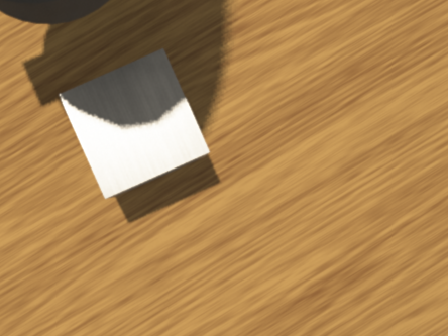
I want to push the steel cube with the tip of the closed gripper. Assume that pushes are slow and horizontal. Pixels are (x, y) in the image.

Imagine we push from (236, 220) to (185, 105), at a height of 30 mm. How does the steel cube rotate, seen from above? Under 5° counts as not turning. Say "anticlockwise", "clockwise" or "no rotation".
anticlockwise
